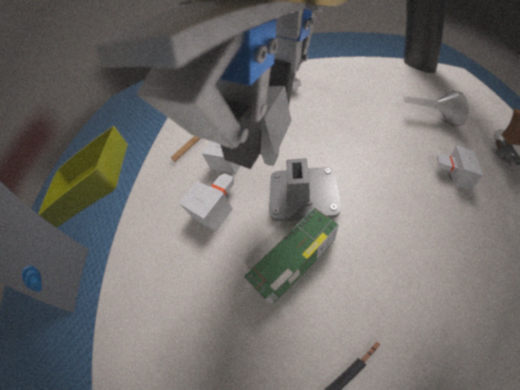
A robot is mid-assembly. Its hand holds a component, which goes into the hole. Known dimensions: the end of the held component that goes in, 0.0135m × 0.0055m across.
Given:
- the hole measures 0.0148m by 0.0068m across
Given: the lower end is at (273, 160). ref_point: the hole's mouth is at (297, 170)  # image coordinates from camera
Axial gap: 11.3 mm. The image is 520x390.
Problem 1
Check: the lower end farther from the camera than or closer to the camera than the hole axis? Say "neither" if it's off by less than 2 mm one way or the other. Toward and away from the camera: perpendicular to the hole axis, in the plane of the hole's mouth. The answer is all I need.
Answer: neither
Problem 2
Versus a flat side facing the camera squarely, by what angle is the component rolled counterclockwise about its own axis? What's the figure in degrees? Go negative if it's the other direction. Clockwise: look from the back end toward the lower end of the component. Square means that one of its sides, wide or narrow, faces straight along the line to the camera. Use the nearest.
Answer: -31
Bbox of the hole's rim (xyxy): [291, 161, 303, 179]
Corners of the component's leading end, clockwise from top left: (273, 155), (278, 155), (274, 166), (268, 165)
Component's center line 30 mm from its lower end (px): (261, 122)
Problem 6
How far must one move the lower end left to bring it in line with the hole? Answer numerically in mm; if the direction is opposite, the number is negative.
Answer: -13.8
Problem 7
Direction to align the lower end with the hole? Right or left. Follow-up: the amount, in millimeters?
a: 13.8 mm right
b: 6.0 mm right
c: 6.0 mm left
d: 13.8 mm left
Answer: a
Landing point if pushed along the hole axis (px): (276, 172)
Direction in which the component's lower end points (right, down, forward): [0.25, 0.56, 0.79]
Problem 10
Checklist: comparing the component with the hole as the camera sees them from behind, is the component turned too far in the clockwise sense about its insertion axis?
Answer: Yes
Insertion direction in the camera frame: [0.22, 0.57, 0.79]
